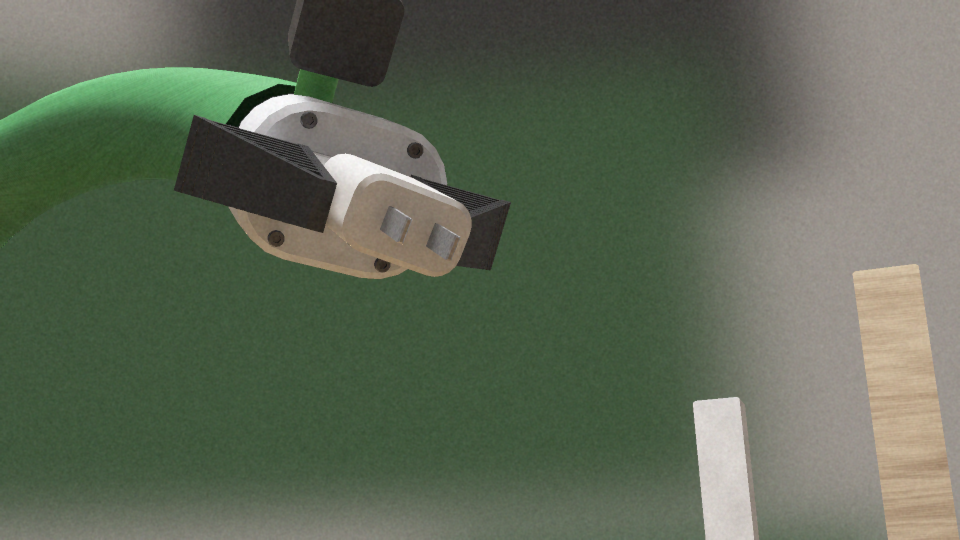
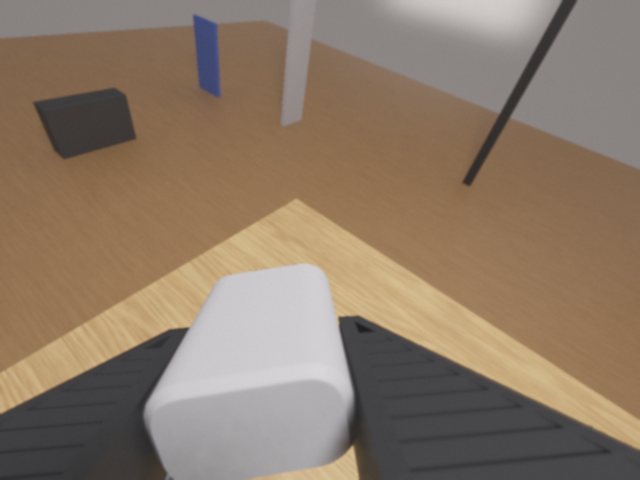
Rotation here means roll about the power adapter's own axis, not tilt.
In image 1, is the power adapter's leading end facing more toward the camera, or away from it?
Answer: toward
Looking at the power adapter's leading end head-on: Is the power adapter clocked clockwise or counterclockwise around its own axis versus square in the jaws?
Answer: clockwise
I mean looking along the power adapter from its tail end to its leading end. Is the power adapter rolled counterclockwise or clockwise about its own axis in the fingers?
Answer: counterclockwise
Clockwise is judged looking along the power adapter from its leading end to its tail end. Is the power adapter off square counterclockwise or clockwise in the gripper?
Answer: clockwise
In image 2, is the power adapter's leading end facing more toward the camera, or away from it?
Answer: away
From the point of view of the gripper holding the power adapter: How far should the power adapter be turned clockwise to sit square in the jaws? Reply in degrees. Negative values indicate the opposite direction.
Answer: 5
